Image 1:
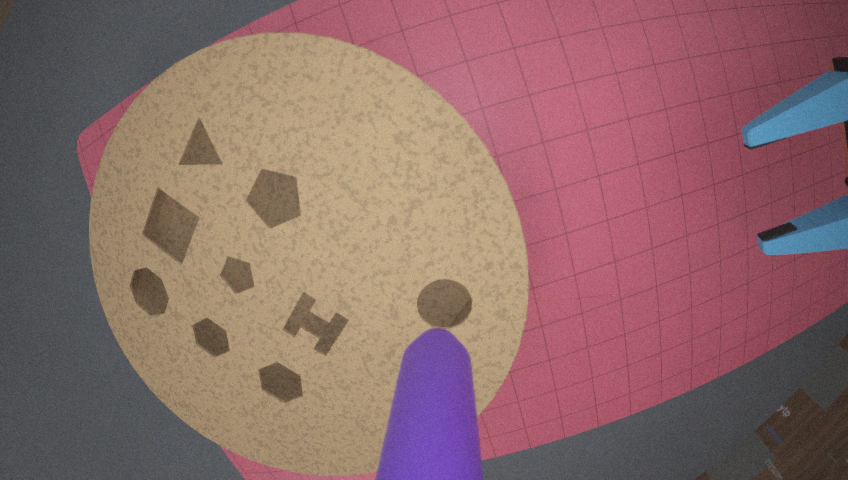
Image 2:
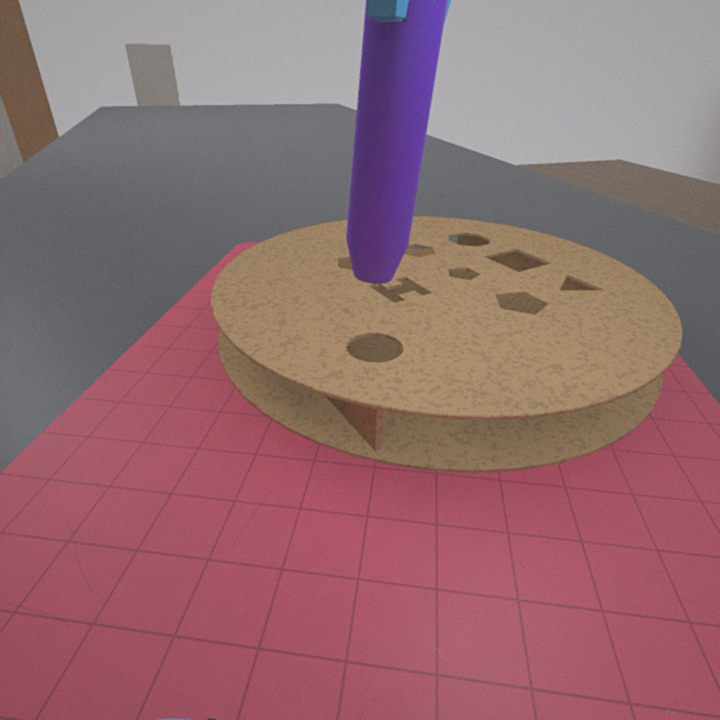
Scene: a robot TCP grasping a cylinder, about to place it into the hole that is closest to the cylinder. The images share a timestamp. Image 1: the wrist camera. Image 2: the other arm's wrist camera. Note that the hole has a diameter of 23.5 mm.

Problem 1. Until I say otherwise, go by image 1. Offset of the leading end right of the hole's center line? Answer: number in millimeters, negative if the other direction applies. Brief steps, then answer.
Leading end at (437, 346), hole at (444, 304)
Gap along the axis ≈ 29.7 mm
Pushed straight in, it lands at (437, 310)
Its miss has a component of 6.9 px left
Scale that way ≈ 2.34 px/mm
Offset = 6.9 / 2.34 = 2.9 mm
Final answer: -2.9

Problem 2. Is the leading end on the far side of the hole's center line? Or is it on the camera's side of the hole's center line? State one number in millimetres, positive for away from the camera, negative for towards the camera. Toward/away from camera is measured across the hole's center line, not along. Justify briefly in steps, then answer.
Image 1: leading end at (437, 346), hole at (444, 304)
Image 2: leading end at (373, 275), hole at (374, 347)
Let g be the gap along the axis, d the offset away from image 1's camera, and s the offset to the right in image 1
s ≈ -3.0 mm
In image 1 it looks 15.3 mm out along the axis: 0.43 g + 0.9 d + 0.02 s = 15.3
In image 2 it looks 27.4 mm out along the axis: 0.86 g + 0.19 d - 0.48 s = 27.4
Solving: g = 29.5 mm, d = 3.0 mm
Final answer: 3.0

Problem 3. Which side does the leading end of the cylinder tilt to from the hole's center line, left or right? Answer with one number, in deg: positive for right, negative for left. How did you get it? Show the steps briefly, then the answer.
Leading end at (437, 346)
50 mm back along its center line: (432, 432)
If it were straight, that would be at (435, 444)
The difference has a component of 2.8 px left
At about 3.91 px/mm, that's 2.8 / 3.91 = 0.7 mm
Its rear end leans asin(0.7 / 50) = 1° that way, so its leading end points right
Final answer: 1

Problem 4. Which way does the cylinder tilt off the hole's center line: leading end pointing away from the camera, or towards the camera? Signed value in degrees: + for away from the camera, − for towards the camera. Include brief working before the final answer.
If it were straight, the cylinder would be seen about 31° from end-on
It's seen about 26° from end-on
Its rear end leans 31 - 26 = 5° towards the camera, so its leading end points away from the camera
Final answer: 5

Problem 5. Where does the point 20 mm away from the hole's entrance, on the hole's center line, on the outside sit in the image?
(445, 327)

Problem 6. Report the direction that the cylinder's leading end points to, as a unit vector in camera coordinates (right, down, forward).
[0.05, -0.20, 0.98]

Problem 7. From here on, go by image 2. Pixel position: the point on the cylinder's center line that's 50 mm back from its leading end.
(390, 133)

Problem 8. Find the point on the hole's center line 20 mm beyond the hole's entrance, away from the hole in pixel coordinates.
(376, 302)

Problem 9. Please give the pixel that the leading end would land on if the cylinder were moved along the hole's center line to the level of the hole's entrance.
(371, 342)

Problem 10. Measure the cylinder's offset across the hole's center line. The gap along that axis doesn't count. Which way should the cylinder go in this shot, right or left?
It should go right.

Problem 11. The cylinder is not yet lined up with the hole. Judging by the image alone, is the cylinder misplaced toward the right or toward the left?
Toward the left
